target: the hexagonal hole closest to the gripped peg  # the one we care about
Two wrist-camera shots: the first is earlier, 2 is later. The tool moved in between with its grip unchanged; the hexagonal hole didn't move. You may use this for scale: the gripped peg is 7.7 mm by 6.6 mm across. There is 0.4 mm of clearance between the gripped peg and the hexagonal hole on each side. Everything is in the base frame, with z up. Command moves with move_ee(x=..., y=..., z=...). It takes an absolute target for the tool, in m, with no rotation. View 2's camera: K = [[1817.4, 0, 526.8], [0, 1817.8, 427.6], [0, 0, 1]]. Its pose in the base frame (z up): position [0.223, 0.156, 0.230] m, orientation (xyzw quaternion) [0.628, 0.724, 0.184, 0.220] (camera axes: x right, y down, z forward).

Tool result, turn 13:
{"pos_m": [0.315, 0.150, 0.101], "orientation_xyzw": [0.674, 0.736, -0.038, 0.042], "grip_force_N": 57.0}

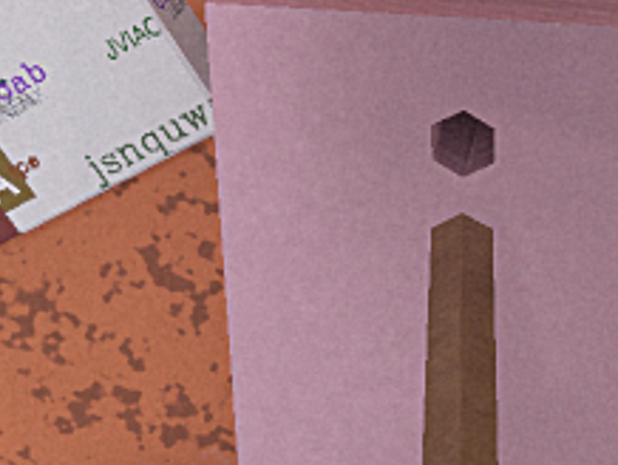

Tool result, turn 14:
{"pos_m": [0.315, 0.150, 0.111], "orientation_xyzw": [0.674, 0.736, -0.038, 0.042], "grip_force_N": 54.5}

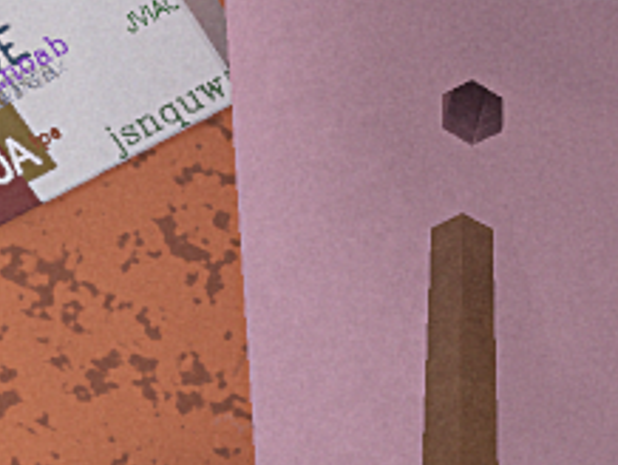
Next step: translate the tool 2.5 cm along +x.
move_ee(x=0.340, y=0.150, z=0.111)
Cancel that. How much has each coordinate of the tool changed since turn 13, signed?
[0.000, 0.000, 0.010]
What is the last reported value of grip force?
54.5 N
